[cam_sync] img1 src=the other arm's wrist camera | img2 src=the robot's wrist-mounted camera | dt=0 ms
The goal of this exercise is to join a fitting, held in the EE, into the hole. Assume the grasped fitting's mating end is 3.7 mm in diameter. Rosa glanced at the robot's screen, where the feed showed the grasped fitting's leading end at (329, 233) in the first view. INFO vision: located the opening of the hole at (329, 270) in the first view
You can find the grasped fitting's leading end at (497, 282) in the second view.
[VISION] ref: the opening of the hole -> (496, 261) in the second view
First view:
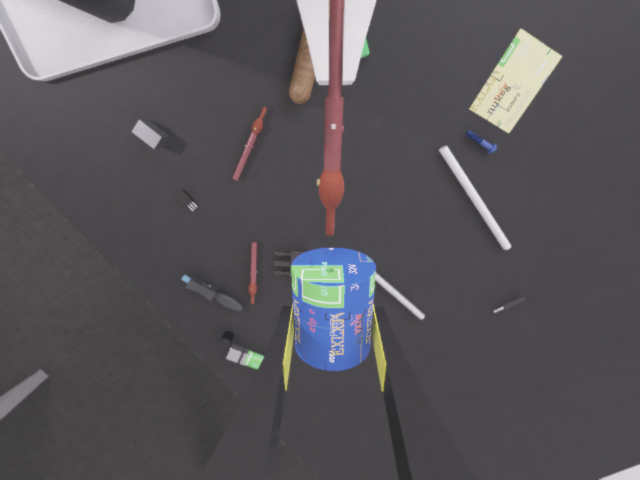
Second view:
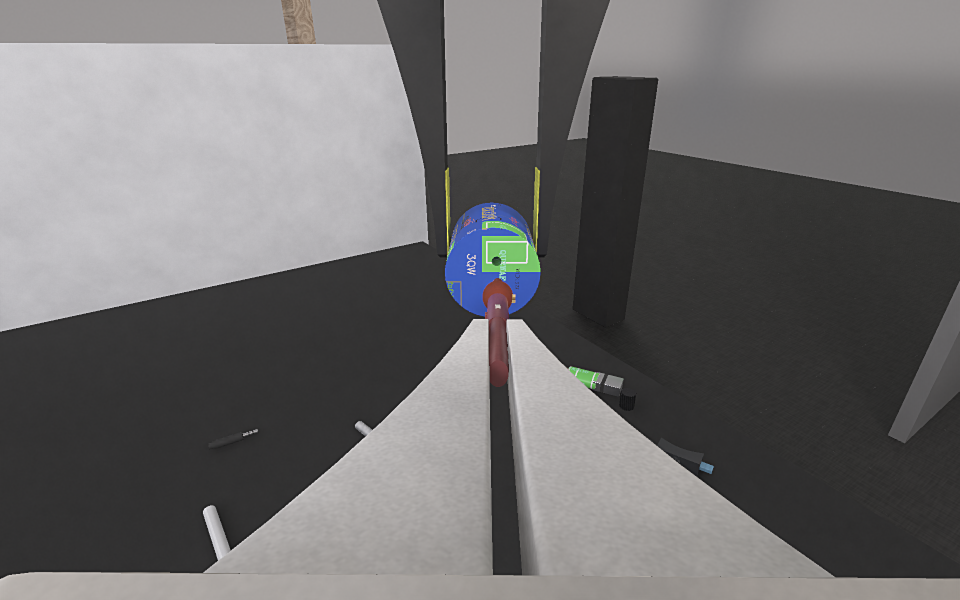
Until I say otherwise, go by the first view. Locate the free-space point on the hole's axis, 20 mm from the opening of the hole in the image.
(330, 230)
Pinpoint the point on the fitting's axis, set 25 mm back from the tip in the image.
(331, 181)
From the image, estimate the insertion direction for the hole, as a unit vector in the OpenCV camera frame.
[0.01, 0.92, 0.38]
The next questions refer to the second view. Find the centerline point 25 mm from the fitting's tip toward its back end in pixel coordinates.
(497, 298)
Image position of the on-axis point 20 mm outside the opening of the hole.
(497, 278)
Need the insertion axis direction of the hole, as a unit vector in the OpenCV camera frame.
[0.01, -0.40, 0.92]
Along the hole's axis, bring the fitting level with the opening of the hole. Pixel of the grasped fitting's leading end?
(496, 267)
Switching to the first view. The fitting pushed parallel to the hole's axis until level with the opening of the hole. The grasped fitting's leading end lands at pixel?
(329, 267)
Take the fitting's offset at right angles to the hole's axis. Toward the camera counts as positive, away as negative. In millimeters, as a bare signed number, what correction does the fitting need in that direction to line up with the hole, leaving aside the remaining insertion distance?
2.6
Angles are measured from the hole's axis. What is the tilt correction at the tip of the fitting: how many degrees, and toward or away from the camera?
9° toward the camera
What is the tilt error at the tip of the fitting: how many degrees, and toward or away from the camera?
9° away from the camera
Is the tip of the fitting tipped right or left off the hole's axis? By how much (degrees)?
Left, 1 degree
